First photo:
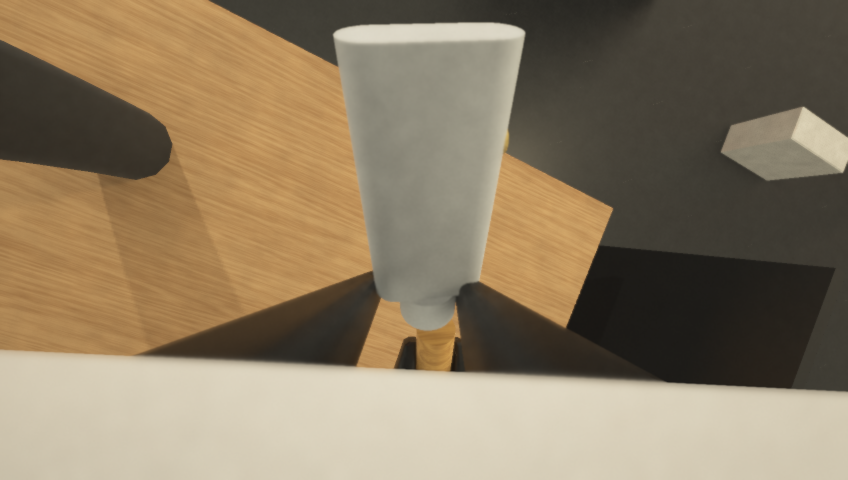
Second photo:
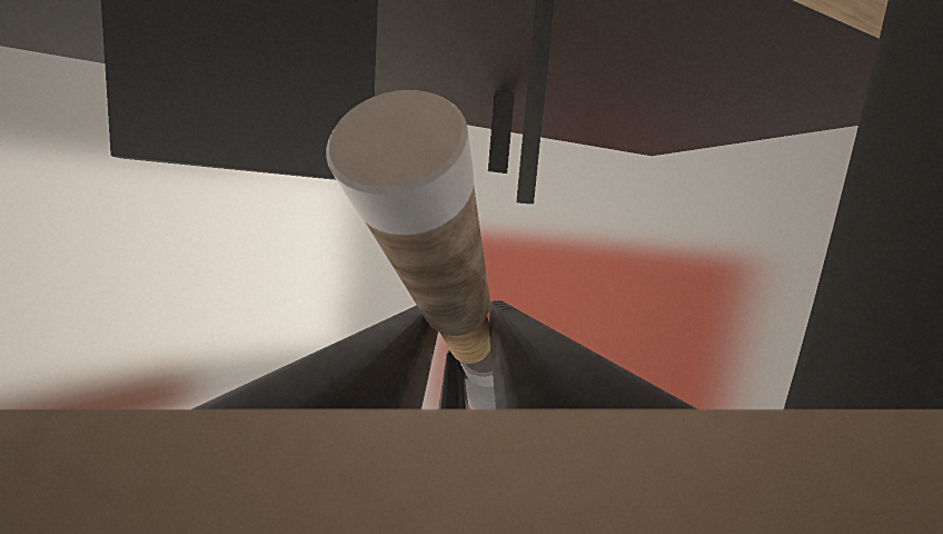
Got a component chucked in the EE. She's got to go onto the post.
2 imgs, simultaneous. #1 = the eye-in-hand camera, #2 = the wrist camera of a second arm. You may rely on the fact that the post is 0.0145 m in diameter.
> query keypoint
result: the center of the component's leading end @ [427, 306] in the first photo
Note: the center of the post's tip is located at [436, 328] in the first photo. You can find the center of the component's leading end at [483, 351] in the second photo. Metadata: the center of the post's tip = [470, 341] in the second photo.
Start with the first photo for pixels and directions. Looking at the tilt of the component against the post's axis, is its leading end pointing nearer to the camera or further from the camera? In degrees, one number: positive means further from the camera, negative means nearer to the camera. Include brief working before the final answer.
If it were straight, the component would be seen about 39° from end-on
It's seen about 34° from end-on
Its back end leans 39 - 34 = 5° nearer to the camera, so its leading end points further from the camera
=> +5
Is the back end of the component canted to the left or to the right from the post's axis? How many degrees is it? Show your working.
Leading end at [427, 306]
50 mm back along its center line: [428, 185]
If it were straight, that would be at [433, 176]
The difference has a component of 3.3 px to the left
At about 4.12 px/mm, that's 3.3 / 4.12 = 0.8 mm
Its back end leans asin(0.8 / 50) = 1° that way, so its leading end points to the right
=> 1° left
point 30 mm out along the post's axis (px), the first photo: [440, 270]
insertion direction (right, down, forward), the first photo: [-0.03, 0.78, 0.63]
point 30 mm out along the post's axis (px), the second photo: [477, 362]
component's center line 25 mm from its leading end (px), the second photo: [489, 371]
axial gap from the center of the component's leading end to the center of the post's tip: 12.8 mm
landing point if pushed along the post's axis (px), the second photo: [480, 341]
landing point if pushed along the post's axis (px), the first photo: [426, 328]
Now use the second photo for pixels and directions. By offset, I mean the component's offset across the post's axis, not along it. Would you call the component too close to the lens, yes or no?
Yes
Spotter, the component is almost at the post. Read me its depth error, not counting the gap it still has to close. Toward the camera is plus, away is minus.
+1.1 mm
